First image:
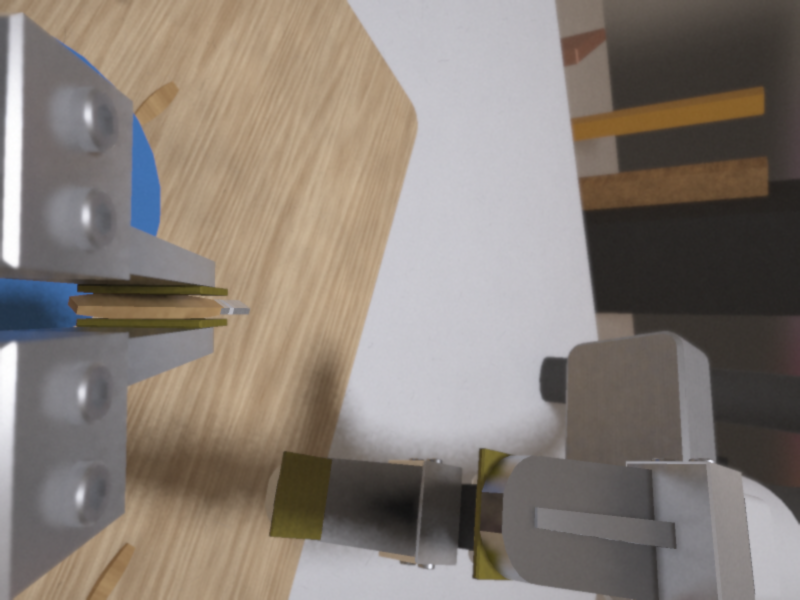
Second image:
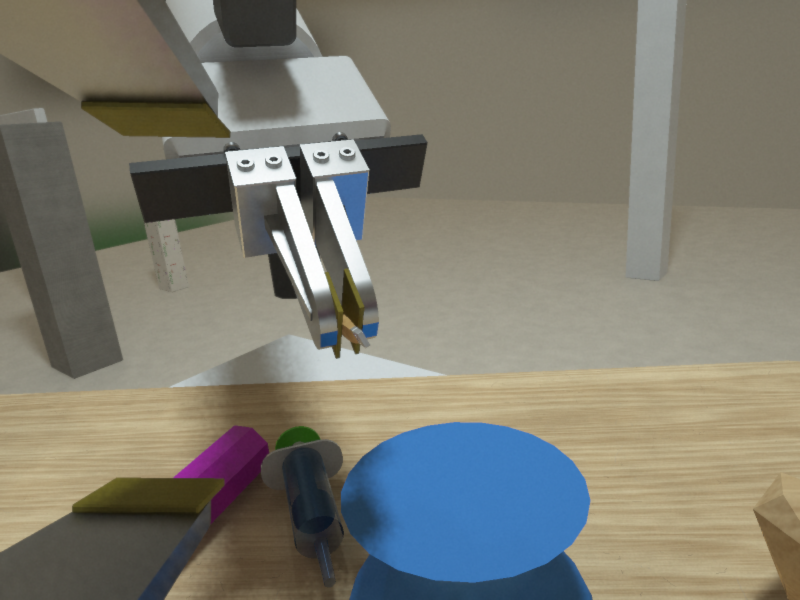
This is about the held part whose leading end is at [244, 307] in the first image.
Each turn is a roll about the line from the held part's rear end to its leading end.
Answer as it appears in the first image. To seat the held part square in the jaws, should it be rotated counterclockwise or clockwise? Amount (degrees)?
22° counterclockwise
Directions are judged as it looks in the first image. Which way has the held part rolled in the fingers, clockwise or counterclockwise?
clockwise
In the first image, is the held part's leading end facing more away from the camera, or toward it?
away
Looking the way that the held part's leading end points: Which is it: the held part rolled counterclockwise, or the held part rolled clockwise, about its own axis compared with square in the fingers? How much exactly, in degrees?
22° clockwise
